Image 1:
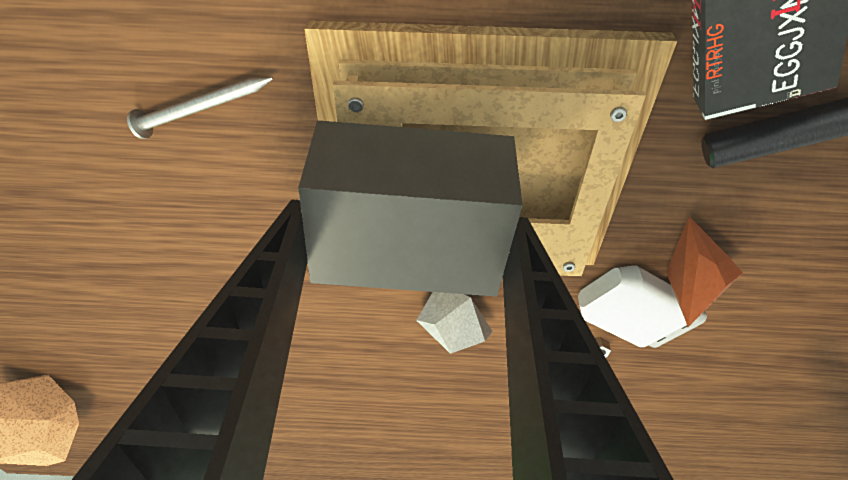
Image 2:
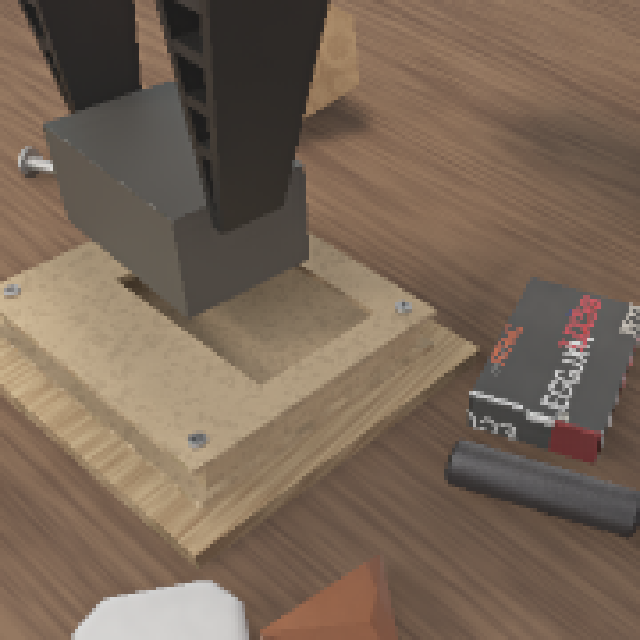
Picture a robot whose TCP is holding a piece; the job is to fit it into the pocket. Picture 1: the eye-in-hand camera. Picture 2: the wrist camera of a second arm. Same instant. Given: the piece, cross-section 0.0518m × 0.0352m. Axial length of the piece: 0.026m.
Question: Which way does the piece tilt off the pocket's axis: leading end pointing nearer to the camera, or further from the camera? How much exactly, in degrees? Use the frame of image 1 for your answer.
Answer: 0.0°
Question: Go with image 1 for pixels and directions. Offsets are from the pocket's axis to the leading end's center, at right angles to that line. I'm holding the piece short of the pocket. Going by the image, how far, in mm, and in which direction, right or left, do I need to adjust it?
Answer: 23 mm, right
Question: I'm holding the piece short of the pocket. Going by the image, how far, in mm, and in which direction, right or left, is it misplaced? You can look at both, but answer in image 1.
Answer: 23 mm, left
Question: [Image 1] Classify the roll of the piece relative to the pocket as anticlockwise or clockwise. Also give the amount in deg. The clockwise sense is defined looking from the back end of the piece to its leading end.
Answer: clockwise, 3.1°
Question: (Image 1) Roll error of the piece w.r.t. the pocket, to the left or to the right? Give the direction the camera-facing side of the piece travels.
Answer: right
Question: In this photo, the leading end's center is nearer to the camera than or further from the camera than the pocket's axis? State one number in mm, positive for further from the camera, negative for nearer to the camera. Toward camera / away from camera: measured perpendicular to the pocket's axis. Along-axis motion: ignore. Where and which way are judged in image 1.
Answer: -3
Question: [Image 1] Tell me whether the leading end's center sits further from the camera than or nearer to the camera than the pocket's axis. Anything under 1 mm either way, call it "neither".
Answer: nearer
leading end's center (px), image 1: x=412, y=178
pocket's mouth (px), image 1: x=492, y=177
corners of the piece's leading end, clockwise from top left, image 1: x=317, y=120, x=514, y=135, x=492, y=228, x=325, y=215
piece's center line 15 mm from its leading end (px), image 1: x=409, y=215
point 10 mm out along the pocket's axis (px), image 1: x=494, y=201
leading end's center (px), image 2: x=187, y=240
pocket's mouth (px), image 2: x=245, y=296
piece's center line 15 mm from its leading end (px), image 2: x=178, y=187
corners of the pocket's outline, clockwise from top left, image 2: x=115, y=279, x=232, y=221, x=376, y=312, x=260, y=386
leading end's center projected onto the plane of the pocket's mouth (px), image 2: x=189, y=252
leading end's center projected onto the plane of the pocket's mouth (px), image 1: x=413, y=170
